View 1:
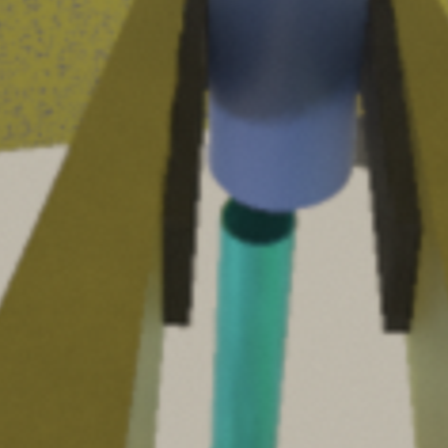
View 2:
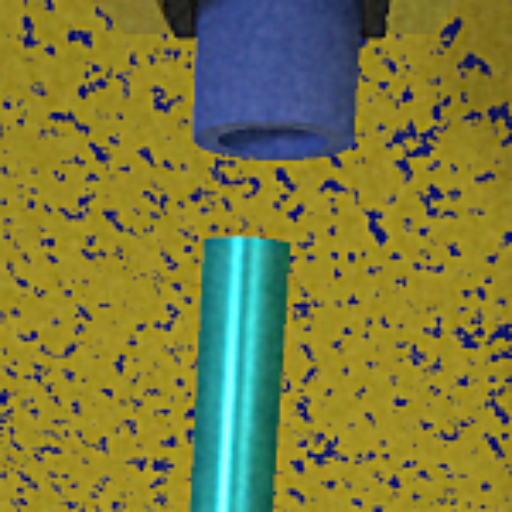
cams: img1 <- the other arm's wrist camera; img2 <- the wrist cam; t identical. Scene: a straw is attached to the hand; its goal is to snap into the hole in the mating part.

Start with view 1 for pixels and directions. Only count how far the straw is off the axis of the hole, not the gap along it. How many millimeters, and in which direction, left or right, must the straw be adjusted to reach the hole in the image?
2.2 mm, right
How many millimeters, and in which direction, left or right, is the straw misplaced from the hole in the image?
2.2 mm, left
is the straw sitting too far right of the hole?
no
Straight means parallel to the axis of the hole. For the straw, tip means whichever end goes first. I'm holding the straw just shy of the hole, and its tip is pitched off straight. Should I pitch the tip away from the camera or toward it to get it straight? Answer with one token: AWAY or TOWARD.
AWAY
